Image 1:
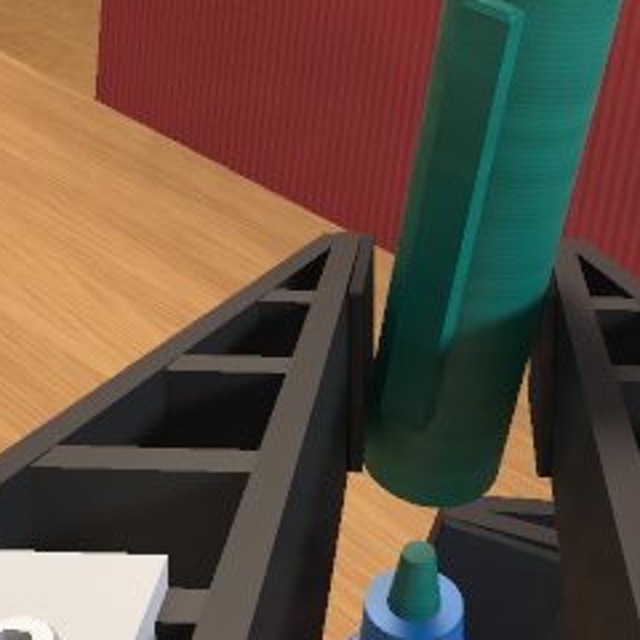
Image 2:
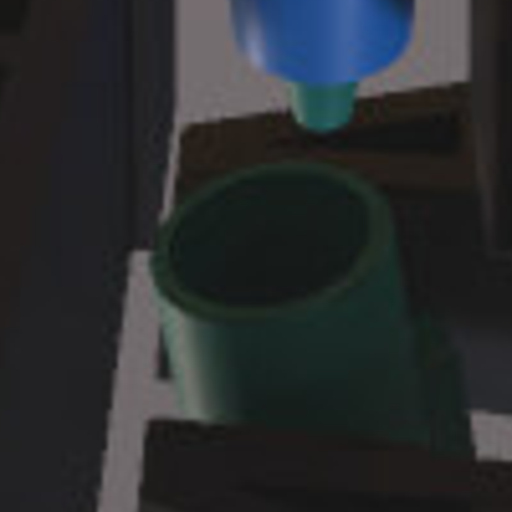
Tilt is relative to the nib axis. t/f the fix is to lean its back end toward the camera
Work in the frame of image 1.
false
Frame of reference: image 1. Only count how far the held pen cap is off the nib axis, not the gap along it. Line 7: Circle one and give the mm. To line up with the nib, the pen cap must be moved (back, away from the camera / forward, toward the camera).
Forward, toward the camera, 2.8 mm
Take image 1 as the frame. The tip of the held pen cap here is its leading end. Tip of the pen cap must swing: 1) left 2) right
2
